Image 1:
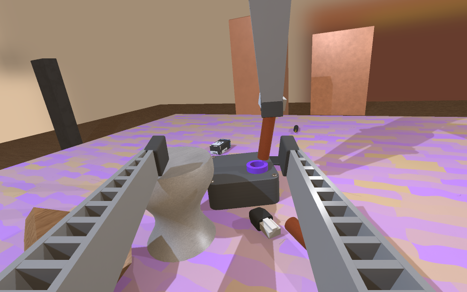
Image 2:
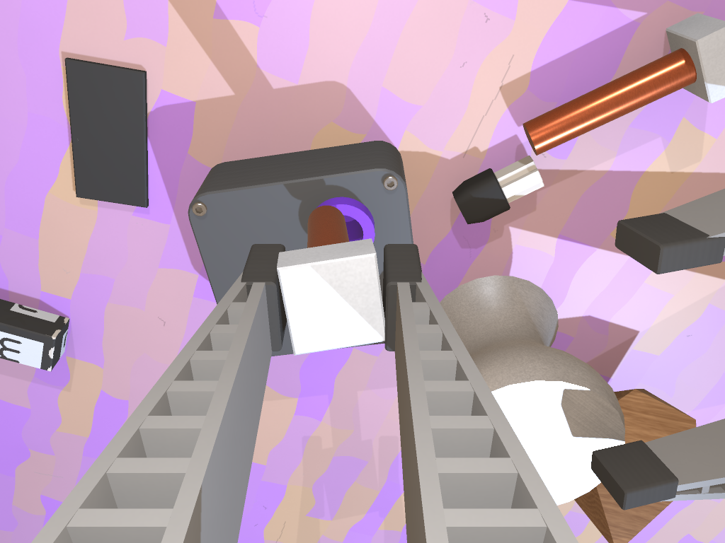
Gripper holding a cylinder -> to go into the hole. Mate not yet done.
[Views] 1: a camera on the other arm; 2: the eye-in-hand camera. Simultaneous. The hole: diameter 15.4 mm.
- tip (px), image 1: (263, 157)
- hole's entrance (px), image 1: (257, 164)
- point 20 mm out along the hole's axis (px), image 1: (256, 147)
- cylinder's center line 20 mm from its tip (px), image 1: (265, 141)
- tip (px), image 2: (326, 223)
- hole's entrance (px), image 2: (341, 234)
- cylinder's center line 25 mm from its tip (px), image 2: (328, 246)
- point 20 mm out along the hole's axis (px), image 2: (339, 262)
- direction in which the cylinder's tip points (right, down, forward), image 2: [-0.08, -0.36, 0.93]
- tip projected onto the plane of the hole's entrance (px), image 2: (327, 216)
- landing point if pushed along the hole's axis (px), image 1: (263, 162)
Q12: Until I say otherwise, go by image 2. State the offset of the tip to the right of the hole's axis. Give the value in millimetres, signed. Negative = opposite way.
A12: -5.6
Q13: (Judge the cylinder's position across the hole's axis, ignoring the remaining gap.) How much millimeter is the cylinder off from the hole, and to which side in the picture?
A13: 5.6 mm to the left
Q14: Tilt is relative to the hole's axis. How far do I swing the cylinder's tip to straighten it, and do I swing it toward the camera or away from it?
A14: 10°, toward the camera
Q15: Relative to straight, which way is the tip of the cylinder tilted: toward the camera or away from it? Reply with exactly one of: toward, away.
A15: away
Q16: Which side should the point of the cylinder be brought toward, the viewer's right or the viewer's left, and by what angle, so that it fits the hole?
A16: The viewer's right, 4°
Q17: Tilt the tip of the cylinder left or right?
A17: Right
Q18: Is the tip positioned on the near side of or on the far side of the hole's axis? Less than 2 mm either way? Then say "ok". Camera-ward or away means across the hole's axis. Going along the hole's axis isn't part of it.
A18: near side
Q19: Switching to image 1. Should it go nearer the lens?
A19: Yes
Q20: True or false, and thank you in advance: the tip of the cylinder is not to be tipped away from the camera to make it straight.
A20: True
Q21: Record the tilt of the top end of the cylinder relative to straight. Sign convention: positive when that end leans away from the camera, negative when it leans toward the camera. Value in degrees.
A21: -5°
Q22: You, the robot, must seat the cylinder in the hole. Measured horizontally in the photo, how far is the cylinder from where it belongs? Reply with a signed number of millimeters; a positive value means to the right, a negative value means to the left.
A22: +7.0 mm
